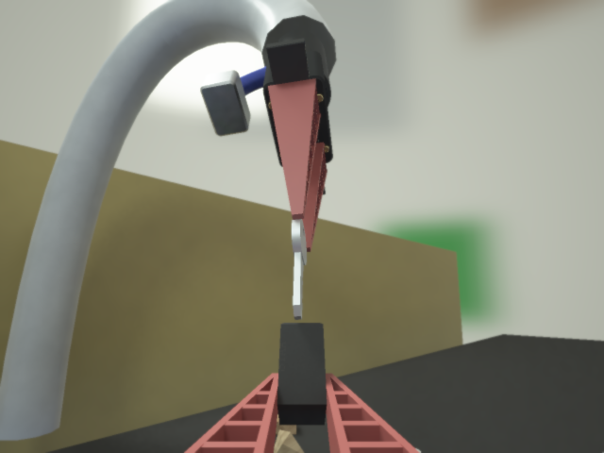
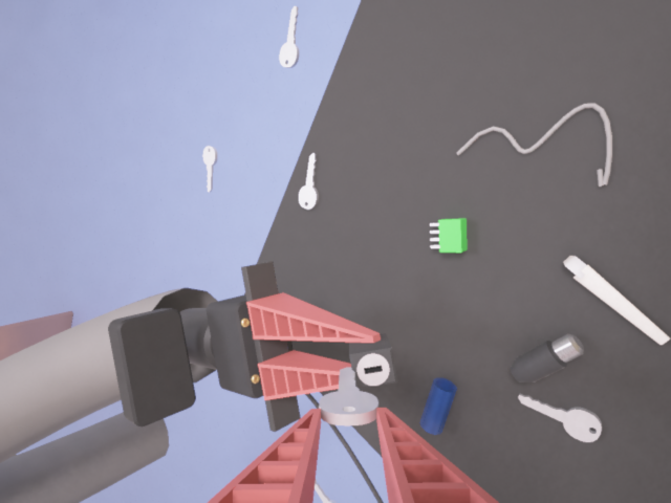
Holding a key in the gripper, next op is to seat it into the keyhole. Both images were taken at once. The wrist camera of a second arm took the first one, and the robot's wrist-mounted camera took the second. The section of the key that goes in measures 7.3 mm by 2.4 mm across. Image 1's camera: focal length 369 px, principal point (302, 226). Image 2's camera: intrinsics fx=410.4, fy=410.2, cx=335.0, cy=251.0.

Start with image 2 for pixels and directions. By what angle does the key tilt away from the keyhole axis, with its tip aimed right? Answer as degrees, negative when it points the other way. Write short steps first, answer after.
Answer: Tip at (348, 370)
30 mm back along its center line: (348, 399)
If it were straight, that would be at (349, 398)
The difference has a component of 0.5 px left
At about 2.94 px/mm, that's 0.5 / 2.94 = 0.2 mm
Its tail end leans asin(0.2 / 30) = 0° that way
So: 0
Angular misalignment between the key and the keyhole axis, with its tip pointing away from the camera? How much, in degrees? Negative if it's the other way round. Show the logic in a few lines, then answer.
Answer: Tip at (348, 370)
30 mm back along its center line: (348, 399)
If it were straight, that would be at (349, 398)
The difference has a component of 0.9 px away from the camera
At about 2.92 px/mm, that's 0.9 / 2.92 = 0.3 mm
Its tail end leans asin(0.3 / 30) = 1° that way, so its tip points towards the camera
So: -1
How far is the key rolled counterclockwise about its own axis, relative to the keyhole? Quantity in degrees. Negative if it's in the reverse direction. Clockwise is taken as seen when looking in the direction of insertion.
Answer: -9
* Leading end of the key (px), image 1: (297, 318)
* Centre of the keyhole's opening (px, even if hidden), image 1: (302, 334)
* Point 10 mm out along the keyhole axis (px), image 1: (302, 310)
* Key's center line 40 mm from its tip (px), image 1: (299, 235)
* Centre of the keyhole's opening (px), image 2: (373, 369)
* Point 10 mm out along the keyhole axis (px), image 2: (374, 377)
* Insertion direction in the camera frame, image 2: [0.03, -0.02, 1.00]
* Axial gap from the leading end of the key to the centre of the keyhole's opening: 0.6 mm
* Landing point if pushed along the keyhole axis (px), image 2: (348, 369)
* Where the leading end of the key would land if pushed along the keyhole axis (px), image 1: (297, 319)
